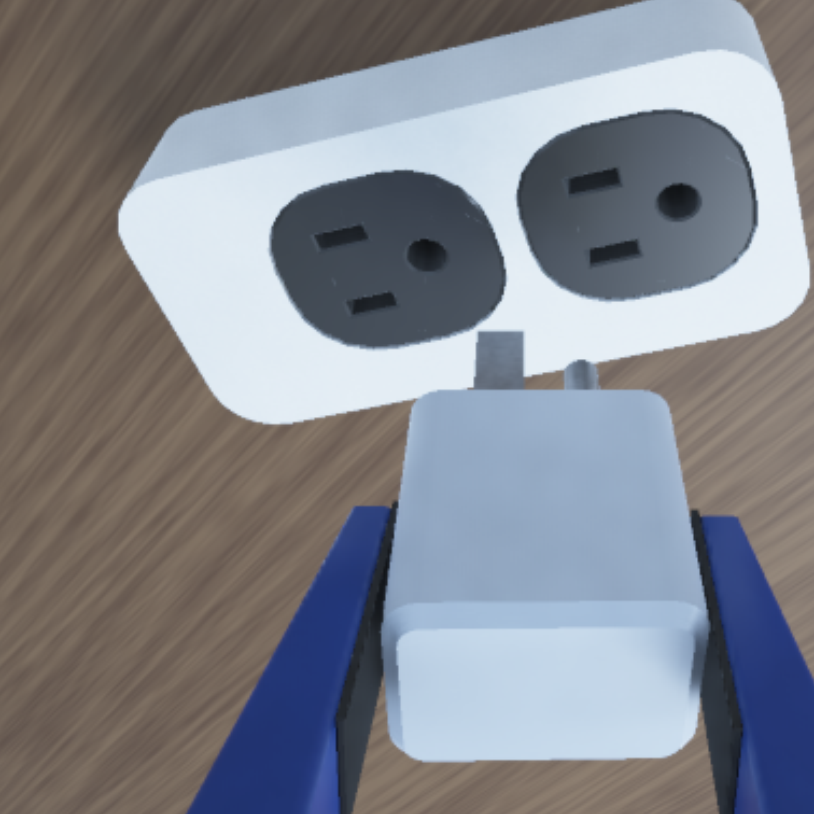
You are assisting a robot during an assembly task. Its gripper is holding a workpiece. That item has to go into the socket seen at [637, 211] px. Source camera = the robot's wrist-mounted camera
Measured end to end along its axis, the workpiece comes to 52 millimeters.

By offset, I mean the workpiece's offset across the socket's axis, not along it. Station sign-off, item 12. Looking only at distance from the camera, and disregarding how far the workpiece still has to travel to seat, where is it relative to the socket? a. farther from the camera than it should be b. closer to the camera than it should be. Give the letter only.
a

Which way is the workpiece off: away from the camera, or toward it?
away

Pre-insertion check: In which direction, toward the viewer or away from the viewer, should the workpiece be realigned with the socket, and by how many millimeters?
Toward the viewer, 14 mm

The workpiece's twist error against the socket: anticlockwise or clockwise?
The twist error is clockwise.

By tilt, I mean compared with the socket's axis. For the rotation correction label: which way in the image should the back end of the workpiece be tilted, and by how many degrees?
Left, 2°

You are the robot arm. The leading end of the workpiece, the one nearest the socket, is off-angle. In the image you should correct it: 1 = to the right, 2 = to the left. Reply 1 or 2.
1

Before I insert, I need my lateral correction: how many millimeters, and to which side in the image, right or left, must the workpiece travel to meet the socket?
15 mm, right

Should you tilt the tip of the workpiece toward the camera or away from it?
toward
